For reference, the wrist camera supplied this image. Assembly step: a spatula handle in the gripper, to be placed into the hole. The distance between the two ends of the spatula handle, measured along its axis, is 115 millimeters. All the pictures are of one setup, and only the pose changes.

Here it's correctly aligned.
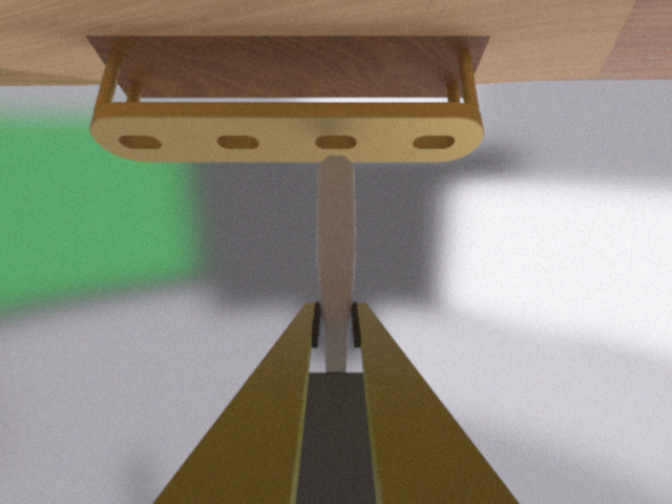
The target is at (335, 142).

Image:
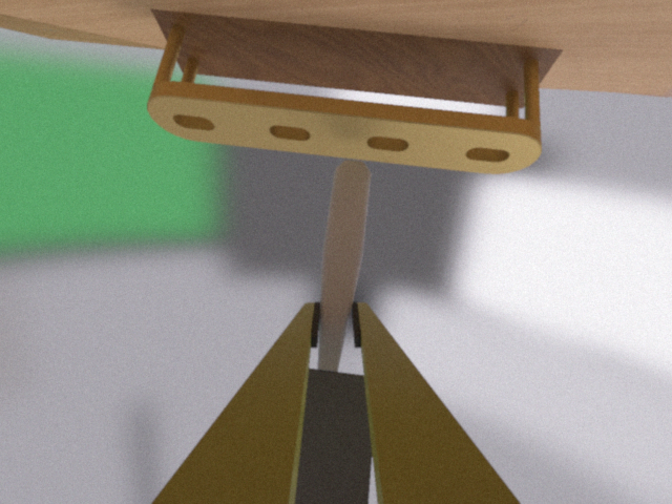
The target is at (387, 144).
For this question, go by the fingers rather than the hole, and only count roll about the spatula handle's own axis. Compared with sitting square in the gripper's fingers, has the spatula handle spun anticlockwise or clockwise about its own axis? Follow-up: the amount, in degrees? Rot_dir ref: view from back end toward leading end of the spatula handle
Clockwise, 1°
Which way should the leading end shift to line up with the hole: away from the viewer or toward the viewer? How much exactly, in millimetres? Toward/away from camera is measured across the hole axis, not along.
Toward, 4 mm
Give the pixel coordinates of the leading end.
(354, 163)
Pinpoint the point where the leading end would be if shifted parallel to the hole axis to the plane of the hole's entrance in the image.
(356, 146)

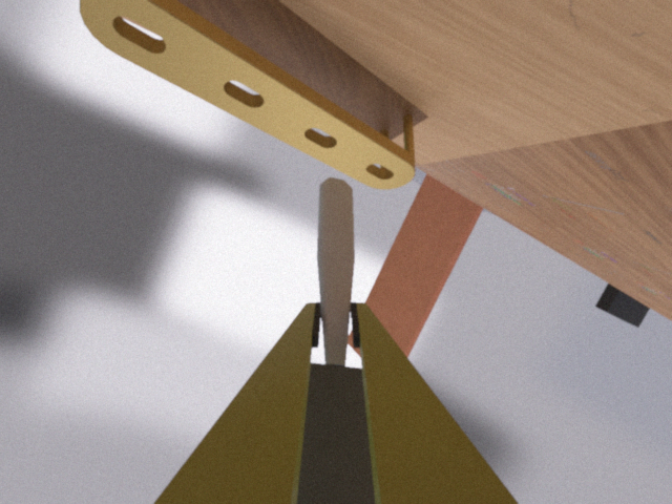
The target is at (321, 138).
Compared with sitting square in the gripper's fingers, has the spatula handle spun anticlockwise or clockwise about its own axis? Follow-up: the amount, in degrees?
Clockwise, 16°
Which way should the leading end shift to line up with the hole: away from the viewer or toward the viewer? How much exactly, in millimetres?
Away, 2 mm
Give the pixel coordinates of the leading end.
(336, 181)
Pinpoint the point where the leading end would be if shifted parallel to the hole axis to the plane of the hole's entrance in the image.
(337, 136)

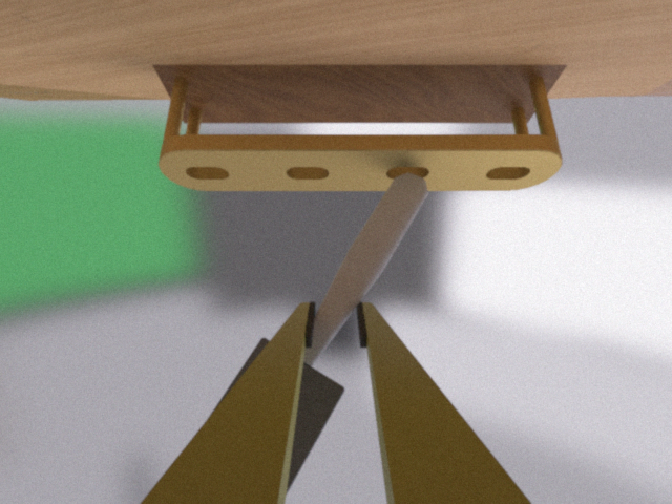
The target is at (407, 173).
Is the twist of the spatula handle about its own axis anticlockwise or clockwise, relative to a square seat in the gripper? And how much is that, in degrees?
Anticlockwise, 7°
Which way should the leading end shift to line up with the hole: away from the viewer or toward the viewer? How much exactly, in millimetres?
Toward, 1 mm
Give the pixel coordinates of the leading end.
(415, 178)
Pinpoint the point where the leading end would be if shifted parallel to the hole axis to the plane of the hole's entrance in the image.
(415, 173)

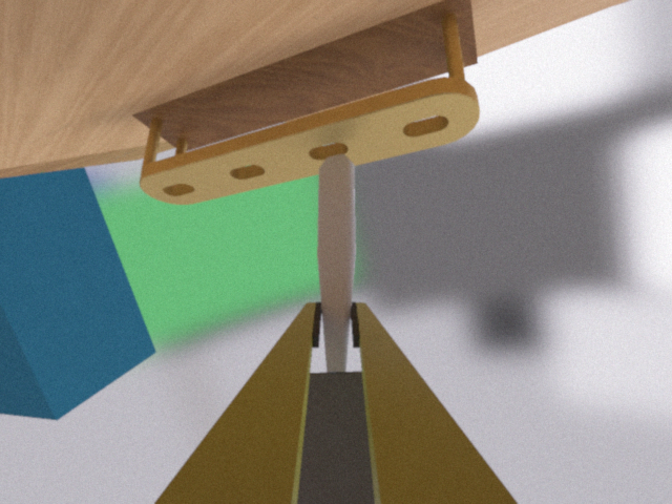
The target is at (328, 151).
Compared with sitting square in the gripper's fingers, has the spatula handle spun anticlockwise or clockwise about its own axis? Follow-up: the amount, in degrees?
Anticlockwise, 24°
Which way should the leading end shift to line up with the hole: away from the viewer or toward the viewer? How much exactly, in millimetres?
Away, 2 mm
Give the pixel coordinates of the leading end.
(336, 158)
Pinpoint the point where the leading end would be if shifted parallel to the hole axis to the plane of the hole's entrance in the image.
(336, 147)

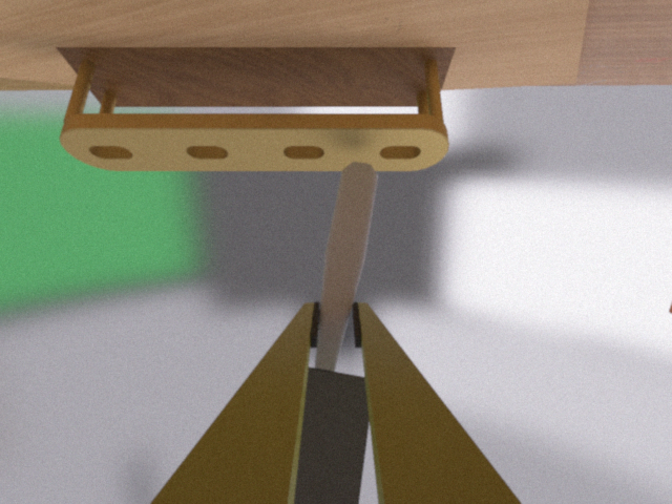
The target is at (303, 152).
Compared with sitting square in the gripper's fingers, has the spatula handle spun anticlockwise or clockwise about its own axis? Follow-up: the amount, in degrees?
0°
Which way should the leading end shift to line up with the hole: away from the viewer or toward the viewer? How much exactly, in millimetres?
0 mm
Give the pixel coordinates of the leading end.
(361, 165)
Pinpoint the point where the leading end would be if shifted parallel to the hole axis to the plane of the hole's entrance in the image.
(361, 153)

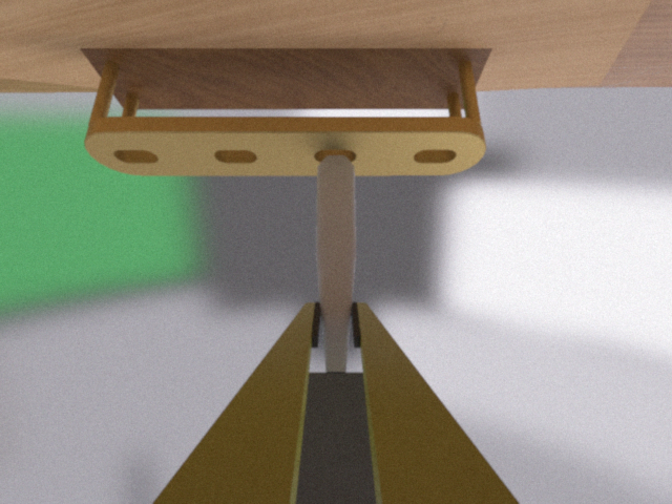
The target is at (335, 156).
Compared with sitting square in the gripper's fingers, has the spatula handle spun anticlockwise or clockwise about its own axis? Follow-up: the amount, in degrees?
0°
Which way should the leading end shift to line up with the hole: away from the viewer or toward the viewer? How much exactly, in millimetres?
0 mm
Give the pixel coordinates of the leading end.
(335, 158)
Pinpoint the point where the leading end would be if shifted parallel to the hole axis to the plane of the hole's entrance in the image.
(335, 157)

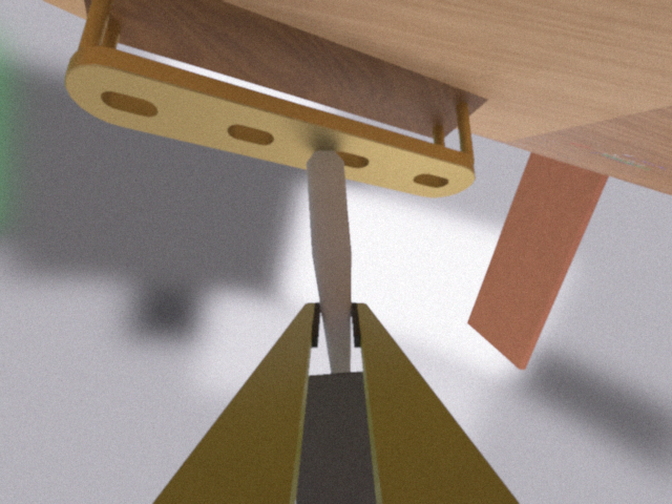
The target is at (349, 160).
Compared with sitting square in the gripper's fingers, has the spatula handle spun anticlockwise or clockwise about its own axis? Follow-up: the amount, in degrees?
Clockwise, 5°
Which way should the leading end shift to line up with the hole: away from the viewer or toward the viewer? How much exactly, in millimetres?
Away, 5 mm
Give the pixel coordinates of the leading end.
(324, 153)
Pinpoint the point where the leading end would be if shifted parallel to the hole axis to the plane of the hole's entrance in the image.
(324, 152)
